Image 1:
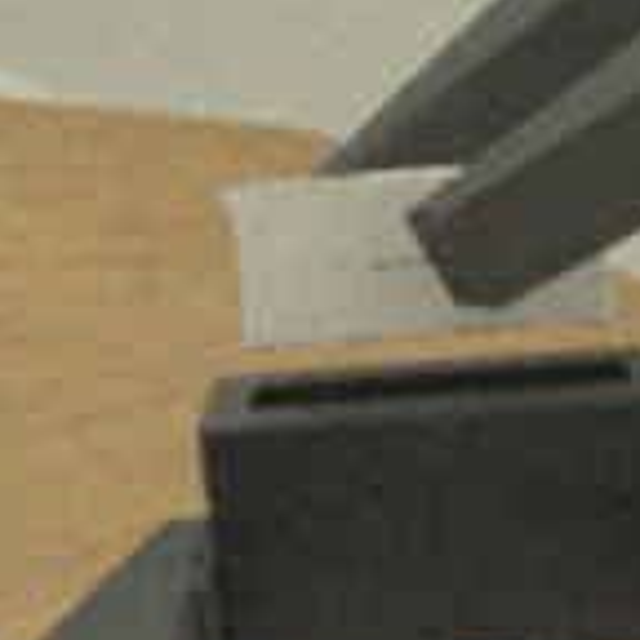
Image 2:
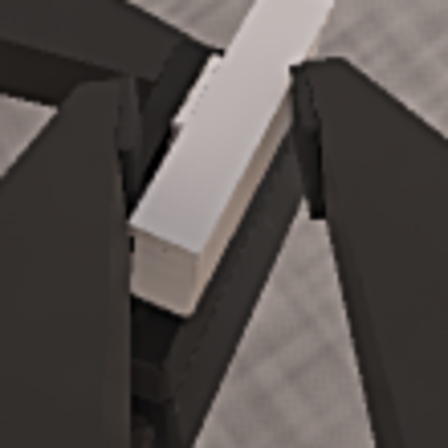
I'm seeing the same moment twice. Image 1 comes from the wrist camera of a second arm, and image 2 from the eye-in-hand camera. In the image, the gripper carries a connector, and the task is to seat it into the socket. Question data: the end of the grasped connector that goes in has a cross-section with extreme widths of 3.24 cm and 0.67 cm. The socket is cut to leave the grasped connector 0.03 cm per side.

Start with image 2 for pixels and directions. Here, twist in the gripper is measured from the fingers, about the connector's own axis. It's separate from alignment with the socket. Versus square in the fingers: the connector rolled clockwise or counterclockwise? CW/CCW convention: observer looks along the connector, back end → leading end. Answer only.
Clockwise
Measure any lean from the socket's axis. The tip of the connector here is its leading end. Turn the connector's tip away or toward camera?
toward
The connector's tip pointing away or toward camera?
away
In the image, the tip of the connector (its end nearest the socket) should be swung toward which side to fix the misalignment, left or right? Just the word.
right
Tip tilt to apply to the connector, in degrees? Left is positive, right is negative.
-9°
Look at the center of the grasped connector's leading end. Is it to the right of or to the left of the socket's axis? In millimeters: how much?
Right, 5.6 mm
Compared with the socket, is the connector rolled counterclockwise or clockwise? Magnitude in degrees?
Clockwise, 2°
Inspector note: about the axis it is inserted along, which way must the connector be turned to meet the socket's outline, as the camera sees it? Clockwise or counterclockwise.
counterclockwise
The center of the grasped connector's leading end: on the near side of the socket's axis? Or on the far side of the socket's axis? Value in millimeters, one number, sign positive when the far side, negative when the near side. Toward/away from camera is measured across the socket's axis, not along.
-2.3
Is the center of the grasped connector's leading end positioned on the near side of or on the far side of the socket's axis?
Near side
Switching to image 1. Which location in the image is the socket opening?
(440, 383)
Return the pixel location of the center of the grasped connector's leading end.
(429, 331)
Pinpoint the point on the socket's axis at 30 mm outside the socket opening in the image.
(416, 37)
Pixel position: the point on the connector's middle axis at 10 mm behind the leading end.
(420, 220)
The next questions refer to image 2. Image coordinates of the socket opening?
(171, 190)
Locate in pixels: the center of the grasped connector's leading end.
(223, 184)
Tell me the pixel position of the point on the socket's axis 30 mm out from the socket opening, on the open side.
(143, 1)
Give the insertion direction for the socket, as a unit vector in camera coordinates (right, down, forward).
[0.04, 0.64, 0.77]
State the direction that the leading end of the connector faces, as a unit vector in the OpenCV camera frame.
[-0.12, 0.60, 0.79]
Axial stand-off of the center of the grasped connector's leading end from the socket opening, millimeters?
3.1 mm
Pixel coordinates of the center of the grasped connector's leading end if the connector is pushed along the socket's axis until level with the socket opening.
(225, 201)
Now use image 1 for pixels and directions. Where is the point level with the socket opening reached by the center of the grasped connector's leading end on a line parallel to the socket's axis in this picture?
(431, 364)
